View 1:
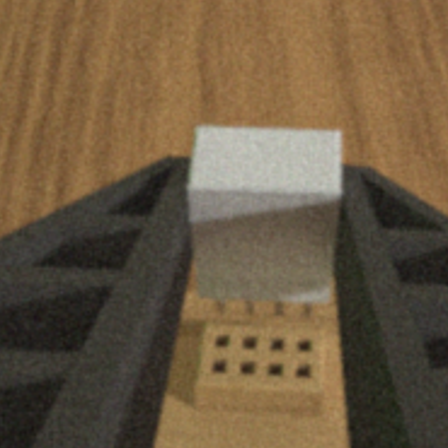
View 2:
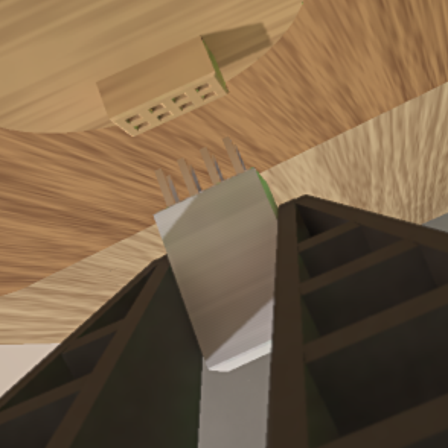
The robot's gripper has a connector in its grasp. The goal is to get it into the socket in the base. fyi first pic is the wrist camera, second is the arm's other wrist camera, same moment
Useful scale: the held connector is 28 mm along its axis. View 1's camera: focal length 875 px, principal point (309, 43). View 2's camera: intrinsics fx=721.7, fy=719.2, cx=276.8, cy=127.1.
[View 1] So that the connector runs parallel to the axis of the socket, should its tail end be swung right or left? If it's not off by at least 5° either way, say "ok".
ok
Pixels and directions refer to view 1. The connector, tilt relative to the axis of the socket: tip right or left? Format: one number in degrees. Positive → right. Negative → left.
1
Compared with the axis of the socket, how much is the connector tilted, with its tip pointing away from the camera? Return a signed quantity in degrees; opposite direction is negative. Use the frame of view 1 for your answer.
4
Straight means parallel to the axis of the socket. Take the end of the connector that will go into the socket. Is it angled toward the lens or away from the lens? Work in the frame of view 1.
Away from the lens
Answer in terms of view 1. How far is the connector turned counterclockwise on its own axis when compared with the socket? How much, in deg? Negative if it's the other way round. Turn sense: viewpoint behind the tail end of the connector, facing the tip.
1
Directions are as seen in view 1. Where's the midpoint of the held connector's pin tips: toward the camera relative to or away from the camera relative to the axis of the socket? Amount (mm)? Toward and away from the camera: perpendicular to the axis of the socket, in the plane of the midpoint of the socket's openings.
away, 4 mm
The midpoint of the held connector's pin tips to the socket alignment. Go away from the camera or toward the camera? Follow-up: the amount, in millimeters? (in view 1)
toward, 4 mm
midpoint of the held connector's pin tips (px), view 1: (264, 298)
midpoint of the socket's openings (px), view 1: (261, 354)
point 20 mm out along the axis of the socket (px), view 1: (265, 258)
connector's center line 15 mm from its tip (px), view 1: (265, 229)
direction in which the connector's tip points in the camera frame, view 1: [-0.04, 0.71, 0.70]
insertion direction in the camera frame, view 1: [-0.06, 0.76, 0.64]
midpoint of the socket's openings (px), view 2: (172, 107)
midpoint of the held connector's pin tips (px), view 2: (196, 158)
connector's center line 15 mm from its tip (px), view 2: (234, 253)
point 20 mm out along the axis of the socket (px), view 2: (222, 237)
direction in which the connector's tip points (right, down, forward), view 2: [-0.38, -0.84, 0.39]
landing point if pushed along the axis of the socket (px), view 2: (179, 114)
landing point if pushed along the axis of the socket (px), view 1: (263, 330)
